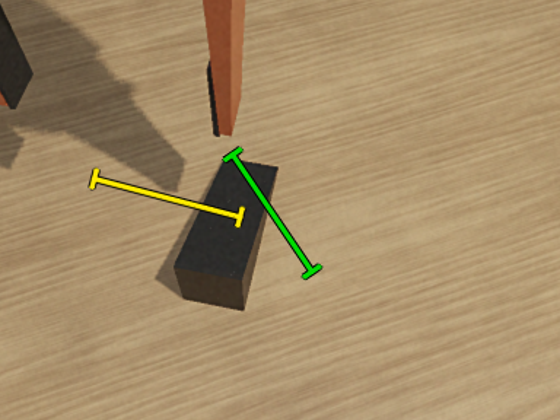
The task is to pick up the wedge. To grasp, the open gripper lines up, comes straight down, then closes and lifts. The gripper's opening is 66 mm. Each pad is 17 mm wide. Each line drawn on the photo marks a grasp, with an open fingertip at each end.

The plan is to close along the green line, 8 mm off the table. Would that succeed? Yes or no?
No
